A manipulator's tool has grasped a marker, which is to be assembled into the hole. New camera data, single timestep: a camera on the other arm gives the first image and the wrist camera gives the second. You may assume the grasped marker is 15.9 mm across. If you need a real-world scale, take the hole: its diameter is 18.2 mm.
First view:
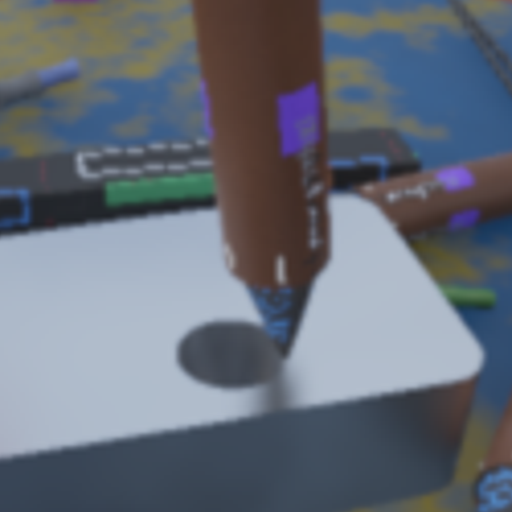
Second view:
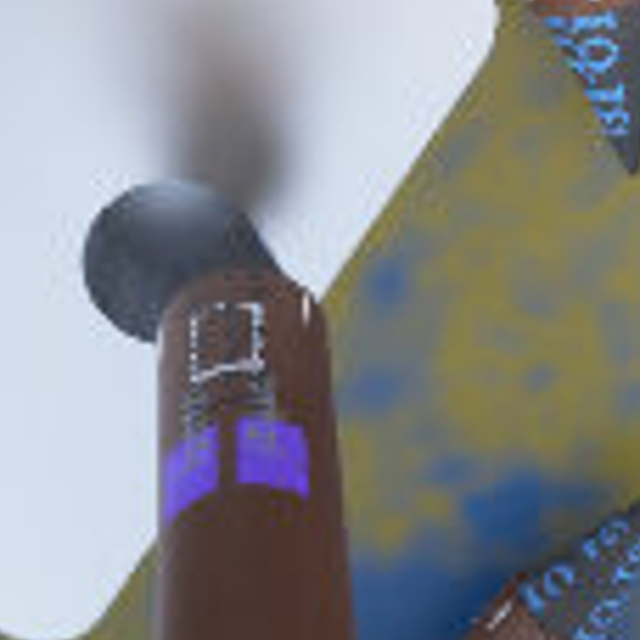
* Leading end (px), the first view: [285, 355]
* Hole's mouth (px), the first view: [231, 352]
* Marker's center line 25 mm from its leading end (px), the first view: [276, 232]
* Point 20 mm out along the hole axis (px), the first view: [234, 247]
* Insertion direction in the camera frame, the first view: [-0.01, 0.77, 0.64]
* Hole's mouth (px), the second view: [170, 265]
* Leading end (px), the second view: [238, 216]
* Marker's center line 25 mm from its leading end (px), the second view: [244, 364]
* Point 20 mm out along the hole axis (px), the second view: [170, 354]
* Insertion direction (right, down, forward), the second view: [-0.04, -0.61, 0.79]
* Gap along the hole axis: 0 mm
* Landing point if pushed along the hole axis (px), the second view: [238, 215]
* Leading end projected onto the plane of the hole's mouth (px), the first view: [285, 357]

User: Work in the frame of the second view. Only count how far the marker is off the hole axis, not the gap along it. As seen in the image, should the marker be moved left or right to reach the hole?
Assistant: Left

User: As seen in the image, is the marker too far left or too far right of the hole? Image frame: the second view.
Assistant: Too far right

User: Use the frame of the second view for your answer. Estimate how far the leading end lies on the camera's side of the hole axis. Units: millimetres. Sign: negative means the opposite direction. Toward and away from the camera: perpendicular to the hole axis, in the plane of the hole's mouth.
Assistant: +5

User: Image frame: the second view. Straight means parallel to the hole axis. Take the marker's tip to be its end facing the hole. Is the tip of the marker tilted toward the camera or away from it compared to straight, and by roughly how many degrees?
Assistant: Toward the camera, 9°

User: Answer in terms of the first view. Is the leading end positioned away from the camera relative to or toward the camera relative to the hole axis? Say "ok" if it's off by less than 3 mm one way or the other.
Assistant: ok
